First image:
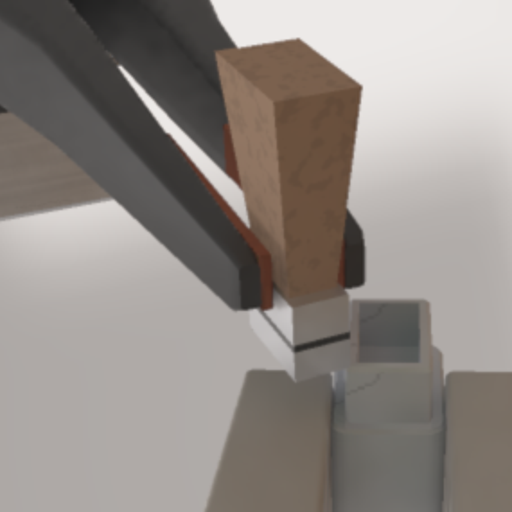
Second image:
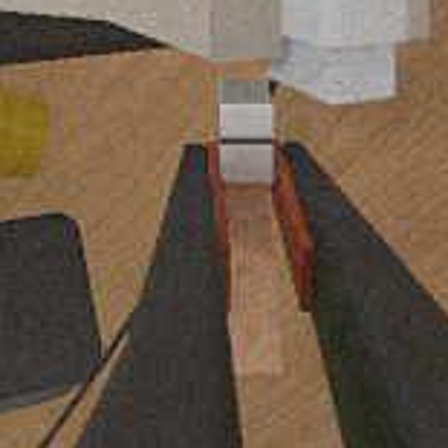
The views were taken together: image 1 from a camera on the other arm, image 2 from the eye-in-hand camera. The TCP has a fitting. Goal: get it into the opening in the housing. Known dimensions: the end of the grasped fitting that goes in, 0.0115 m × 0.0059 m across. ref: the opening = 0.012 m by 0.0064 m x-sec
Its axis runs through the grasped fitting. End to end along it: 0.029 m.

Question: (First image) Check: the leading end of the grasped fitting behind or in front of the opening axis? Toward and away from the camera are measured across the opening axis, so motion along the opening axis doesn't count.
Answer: In front
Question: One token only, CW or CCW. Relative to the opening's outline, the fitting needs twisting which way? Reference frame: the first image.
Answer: CW
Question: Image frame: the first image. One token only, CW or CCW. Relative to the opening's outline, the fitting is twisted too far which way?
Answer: CCW
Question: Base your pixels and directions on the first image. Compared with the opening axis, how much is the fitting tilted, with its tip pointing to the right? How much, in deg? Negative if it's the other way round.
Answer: 0
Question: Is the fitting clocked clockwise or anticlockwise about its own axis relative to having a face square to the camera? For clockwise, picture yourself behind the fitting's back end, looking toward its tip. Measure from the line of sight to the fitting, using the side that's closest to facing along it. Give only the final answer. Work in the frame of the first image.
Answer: Anticlockwise
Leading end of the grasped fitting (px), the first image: x=299, y=348
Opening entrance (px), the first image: x=389, y=331
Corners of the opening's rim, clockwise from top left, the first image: x=359, y=302, x=419, y=303, x=420, y=363, x=356, y=362
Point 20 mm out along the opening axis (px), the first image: x=390, y=148
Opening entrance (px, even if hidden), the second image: x=329, y=88
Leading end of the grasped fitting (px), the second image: x=245, y=91
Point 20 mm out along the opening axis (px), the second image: x=329, y=262
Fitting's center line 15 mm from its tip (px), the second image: x=244, y=222
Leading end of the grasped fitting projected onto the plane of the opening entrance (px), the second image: x=245, y=89
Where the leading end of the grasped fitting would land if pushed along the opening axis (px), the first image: x=299, y=350
